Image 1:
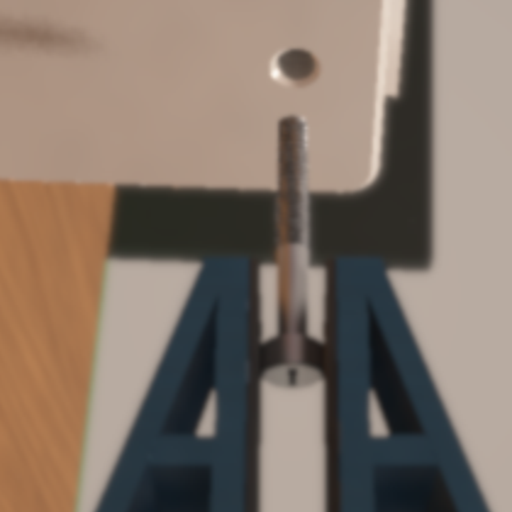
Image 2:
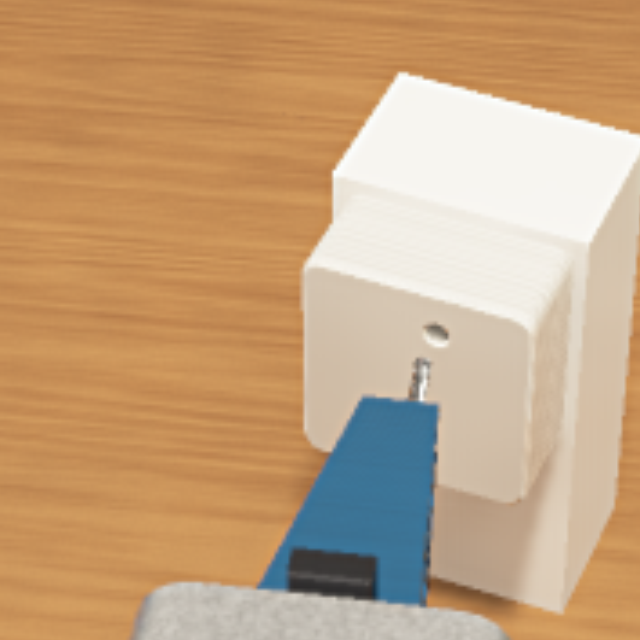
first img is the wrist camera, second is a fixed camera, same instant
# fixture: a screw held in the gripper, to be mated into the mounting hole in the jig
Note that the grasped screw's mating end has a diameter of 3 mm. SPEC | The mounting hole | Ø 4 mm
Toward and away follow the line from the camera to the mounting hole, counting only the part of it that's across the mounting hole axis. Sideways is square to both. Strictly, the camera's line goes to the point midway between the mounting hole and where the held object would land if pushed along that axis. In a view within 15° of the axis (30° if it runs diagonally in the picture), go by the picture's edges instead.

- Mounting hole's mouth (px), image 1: (295, 68)
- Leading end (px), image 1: (292, 123)
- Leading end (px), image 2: (423, 363)
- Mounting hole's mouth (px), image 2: (436, 335)
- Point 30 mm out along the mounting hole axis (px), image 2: (371, 444)
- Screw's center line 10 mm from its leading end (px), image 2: (416, 399)
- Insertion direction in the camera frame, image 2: [0.31, -0.68, 0.67]
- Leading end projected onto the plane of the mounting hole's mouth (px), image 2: (439, 335)
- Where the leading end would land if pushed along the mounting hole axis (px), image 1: (296, 72)
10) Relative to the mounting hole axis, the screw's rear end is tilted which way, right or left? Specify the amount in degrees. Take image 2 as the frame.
Right, 12°
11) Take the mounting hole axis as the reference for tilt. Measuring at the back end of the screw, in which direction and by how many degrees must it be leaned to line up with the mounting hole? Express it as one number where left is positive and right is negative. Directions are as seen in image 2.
+12°
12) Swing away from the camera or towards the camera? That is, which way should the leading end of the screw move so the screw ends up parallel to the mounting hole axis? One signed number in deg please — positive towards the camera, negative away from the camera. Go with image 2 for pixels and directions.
+8
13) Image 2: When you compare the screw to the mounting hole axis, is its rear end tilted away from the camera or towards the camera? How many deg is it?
Towards, 8°
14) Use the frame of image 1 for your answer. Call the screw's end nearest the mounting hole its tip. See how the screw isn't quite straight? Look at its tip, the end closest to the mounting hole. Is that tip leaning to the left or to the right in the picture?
Left
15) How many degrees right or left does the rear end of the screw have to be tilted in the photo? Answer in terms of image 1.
3° left.
